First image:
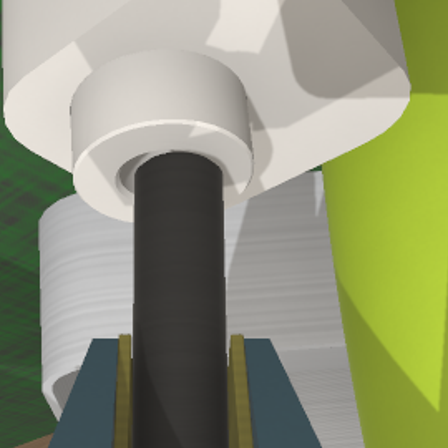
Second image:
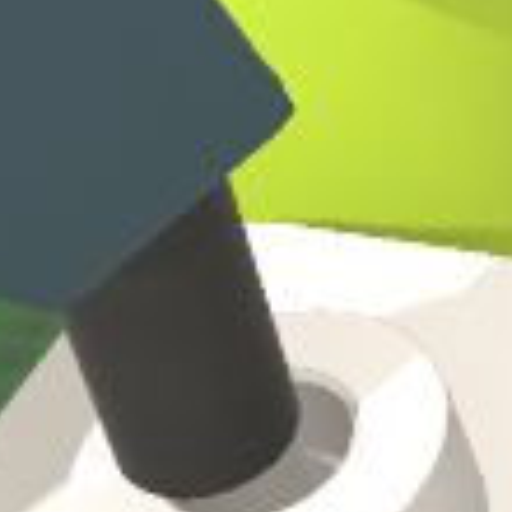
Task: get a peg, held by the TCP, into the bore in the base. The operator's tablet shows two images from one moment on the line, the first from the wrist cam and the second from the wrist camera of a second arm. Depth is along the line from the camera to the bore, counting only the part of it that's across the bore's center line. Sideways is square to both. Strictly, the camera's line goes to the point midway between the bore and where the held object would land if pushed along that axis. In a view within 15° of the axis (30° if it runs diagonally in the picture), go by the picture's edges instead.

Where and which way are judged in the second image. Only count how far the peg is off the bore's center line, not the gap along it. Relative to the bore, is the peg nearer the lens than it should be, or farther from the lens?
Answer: Farther

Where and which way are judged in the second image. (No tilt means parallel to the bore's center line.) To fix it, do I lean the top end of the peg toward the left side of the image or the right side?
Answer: Left side

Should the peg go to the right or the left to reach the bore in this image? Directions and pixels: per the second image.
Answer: The right

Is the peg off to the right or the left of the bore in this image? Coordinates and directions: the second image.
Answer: The left

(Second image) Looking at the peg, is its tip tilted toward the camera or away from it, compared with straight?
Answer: away

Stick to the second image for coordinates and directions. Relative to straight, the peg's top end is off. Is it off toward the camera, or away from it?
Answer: toward
